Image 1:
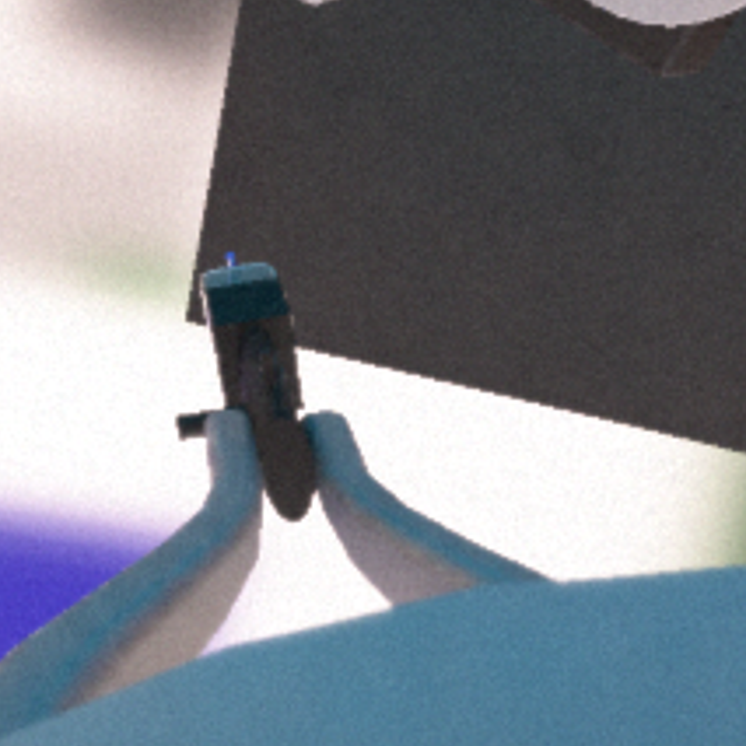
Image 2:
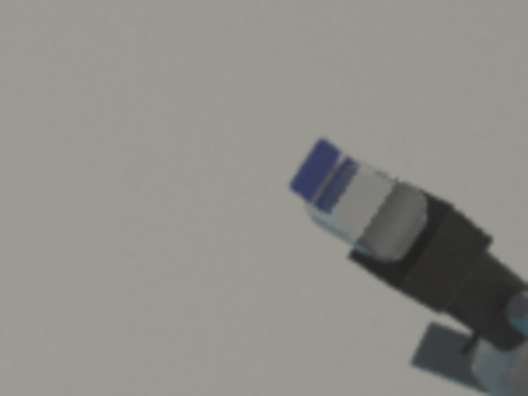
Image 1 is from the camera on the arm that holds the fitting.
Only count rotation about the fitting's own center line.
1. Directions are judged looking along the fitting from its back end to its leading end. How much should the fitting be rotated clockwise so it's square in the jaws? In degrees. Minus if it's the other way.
10
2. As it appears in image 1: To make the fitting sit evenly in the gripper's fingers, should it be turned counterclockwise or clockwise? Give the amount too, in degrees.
10° clockwise
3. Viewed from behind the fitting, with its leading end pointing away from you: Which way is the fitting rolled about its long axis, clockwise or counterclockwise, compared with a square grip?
counterclockwise
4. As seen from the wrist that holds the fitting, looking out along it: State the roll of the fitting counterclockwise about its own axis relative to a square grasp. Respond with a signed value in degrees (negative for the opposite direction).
10
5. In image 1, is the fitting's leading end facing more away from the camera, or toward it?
away
